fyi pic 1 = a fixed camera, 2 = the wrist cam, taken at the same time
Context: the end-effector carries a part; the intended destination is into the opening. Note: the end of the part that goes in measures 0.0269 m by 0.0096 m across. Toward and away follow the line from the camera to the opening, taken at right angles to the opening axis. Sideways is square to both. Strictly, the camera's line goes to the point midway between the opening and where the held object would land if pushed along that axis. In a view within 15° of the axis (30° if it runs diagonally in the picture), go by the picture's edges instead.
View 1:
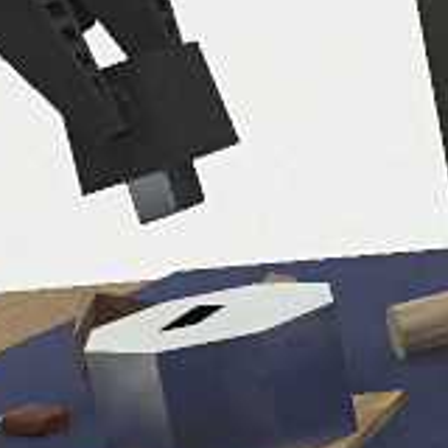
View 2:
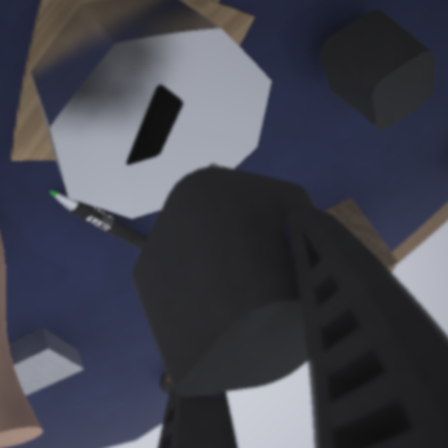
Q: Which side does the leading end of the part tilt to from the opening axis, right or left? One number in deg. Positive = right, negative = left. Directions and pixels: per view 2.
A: 4
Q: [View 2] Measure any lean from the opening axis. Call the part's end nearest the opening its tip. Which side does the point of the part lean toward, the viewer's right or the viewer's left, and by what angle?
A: The viewer's right, 4°
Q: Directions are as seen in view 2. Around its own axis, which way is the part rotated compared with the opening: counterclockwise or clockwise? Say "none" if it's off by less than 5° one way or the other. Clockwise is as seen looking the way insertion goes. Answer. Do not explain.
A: none
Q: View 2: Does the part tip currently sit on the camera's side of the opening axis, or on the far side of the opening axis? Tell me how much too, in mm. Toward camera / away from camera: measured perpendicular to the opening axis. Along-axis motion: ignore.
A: 4.1 mm to the far side
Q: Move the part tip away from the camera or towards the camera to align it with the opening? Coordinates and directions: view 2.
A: Towards
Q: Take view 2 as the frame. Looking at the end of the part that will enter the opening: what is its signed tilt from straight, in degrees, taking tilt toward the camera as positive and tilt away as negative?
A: -8°
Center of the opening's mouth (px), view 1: [194, 316]
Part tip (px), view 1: [177, 211]
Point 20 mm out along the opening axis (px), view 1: [179, 242]
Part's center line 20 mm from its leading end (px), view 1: [152, 138]
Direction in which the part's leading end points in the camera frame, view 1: [0.32, 0.95, 0.05]
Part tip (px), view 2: [204, 206]
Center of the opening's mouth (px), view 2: [156, 128]
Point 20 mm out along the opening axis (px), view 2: [185, 172]
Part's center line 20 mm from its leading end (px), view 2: [233, 269]
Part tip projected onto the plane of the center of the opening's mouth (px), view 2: [160, 138]
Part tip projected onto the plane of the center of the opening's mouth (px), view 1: [199, 318]
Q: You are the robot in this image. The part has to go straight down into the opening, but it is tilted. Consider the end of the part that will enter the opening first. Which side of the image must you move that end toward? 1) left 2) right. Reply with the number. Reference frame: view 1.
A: 1
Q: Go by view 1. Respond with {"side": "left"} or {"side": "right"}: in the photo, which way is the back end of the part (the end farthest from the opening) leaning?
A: {"side": "left"}
